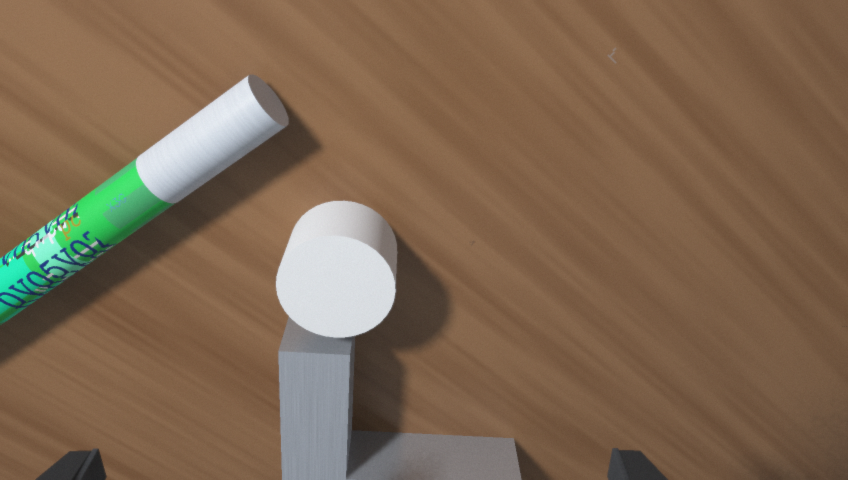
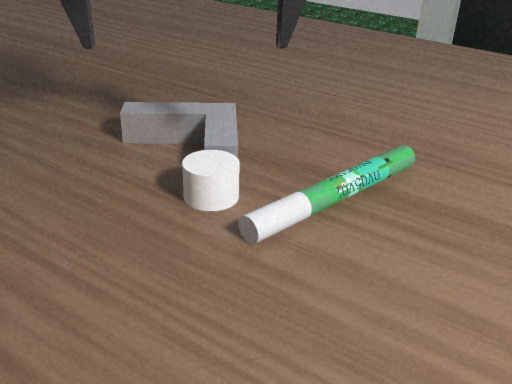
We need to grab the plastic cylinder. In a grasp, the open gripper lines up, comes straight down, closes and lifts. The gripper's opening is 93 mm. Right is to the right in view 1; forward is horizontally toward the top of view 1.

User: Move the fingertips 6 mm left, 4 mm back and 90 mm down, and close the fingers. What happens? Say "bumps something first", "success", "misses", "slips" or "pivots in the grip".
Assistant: success

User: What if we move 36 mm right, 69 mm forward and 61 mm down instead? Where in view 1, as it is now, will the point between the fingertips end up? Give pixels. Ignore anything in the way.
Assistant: (528, 16)

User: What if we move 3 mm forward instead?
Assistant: (357, 449)

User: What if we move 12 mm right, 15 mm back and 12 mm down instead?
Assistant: (420, 470)

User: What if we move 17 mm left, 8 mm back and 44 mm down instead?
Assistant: (305, 352)

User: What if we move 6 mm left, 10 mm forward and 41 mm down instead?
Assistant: (344, 298)

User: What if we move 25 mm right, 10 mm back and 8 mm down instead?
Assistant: (486, 469)
